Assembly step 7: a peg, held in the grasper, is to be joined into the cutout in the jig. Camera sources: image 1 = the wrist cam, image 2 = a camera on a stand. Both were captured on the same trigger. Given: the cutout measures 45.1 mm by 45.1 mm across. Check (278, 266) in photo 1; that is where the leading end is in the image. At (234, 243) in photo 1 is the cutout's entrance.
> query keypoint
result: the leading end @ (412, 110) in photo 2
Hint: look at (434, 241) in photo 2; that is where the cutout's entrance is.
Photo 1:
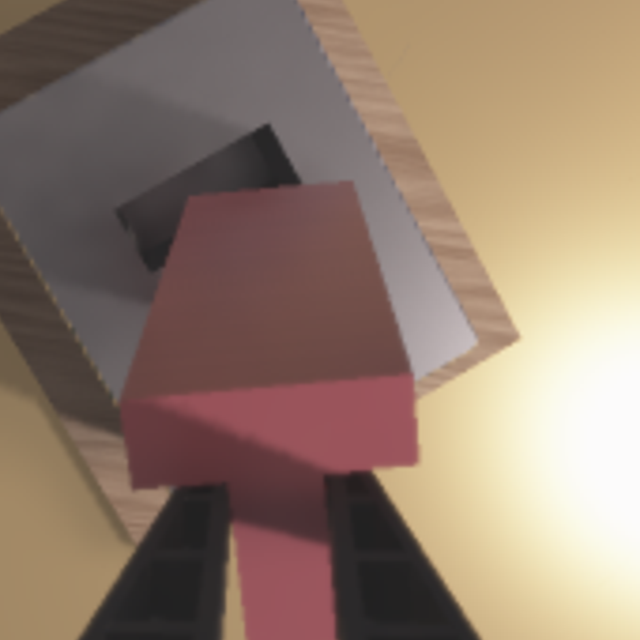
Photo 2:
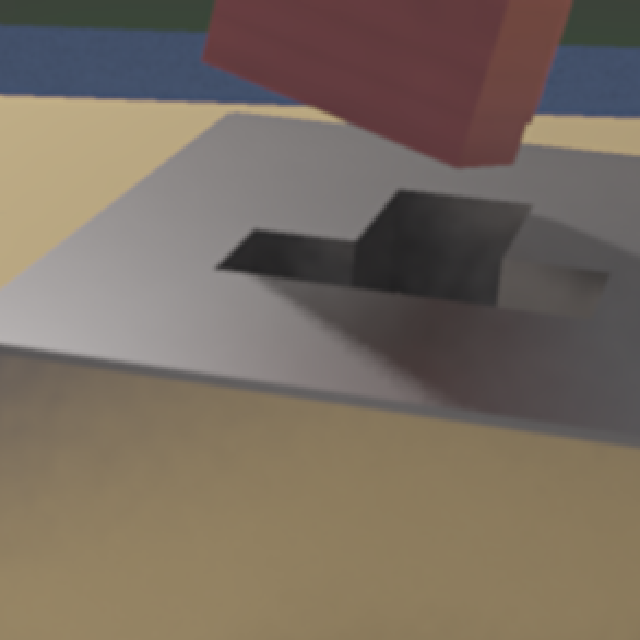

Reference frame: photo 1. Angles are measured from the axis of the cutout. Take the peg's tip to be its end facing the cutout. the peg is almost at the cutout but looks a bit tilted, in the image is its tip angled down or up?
its tip is angled up.
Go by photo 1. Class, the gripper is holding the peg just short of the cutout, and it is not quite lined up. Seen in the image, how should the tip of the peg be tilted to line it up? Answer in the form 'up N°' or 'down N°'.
down 9°
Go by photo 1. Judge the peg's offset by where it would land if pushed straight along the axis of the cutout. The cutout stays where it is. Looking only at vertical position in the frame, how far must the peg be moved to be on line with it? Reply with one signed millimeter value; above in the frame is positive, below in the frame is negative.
+4.8 mm
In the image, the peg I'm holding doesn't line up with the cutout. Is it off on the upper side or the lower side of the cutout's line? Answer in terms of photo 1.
lower
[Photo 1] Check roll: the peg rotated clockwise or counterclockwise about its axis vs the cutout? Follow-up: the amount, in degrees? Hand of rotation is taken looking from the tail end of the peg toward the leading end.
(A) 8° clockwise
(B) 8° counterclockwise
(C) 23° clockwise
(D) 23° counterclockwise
C
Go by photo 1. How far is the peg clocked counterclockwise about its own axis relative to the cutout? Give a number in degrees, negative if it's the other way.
-23
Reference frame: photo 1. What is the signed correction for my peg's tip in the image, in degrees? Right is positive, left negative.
-7°
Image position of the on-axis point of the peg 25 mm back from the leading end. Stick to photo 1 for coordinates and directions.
(278, 296)
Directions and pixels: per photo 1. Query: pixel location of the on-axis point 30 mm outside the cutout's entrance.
(247, 254)
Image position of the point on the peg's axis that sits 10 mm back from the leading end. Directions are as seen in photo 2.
(435, 32)
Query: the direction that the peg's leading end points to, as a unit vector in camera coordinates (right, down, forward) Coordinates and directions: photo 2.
[-0.23, 0.87, 0.44]
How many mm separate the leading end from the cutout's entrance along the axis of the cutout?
14.0 mm
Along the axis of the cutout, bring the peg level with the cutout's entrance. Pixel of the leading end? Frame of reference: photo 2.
(402, 217)
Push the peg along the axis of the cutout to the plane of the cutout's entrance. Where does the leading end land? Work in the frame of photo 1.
(271, 261)
